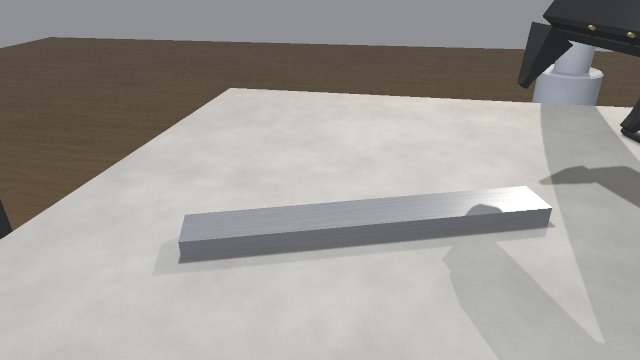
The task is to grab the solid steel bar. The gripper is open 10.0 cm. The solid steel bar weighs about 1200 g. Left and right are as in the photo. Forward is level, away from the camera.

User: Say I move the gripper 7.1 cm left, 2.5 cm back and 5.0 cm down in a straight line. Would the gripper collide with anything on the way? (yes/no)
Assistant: no
